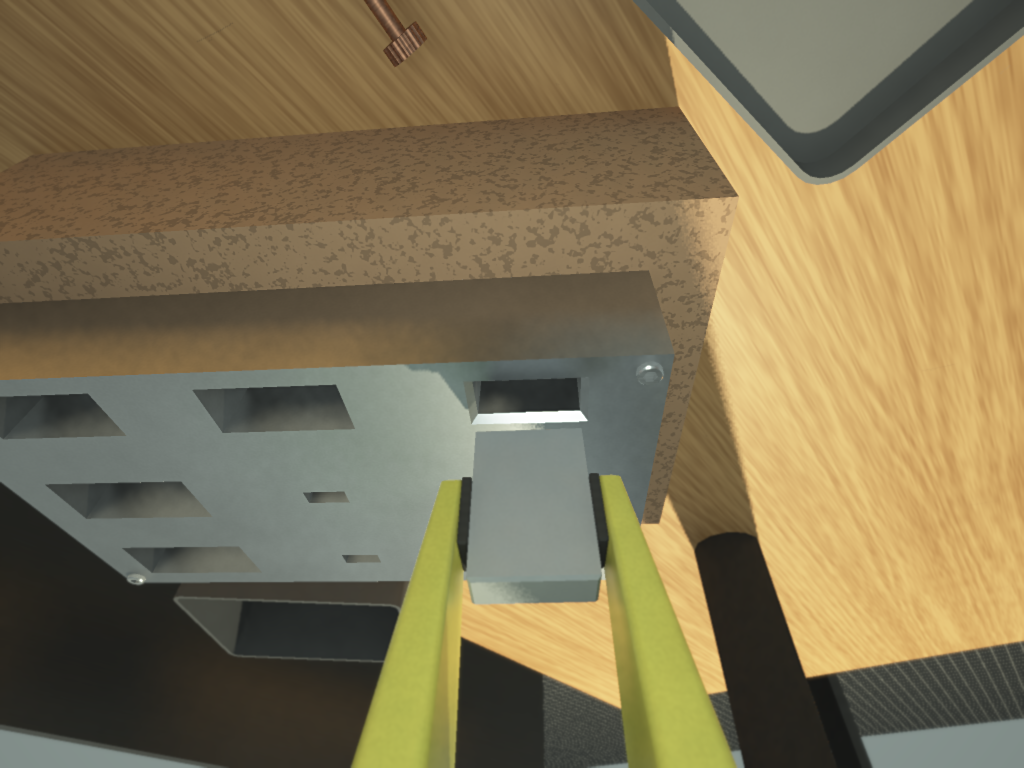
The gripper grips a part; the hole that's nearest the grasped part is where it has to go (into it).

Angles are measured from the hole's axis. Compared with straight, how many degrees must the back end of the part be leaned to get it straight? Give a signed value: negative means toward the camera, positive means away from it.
+2°
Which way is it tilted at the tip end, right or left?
left
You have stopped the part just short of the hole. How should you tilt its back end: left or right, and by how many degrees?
Left, 2°
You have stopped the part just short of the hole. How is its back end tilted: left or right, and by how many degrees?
Right, 2°
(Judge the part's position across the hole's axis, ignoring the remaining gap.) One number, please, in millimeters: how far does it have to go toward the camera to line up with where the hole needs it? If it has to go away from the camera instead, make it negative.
+5.7 mm
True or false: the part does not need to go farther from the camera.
True
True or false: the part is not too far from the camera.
False
